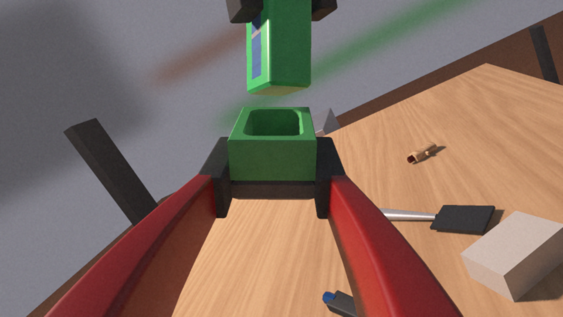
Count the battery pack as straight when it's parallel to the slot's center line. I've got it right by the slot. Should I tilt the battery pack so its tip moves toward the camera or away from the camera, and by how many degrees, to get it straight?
Tip away from the camera, 21°
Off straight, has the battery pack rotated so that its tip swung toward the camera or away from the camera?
Toward the camera
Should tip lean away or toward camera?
away
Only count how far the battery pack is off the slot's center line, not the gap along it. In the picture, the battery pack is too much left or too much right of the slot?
Too much right
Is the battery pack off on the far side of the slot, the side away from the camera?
Yes
